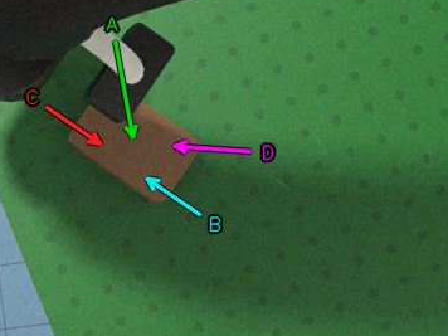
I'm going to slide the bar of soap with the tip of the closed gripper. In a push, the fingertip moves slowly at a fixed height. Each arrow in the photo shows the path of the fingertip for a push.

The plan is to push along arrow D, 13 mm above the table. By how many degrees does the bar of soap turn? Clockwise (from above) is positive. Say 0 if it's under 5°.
0
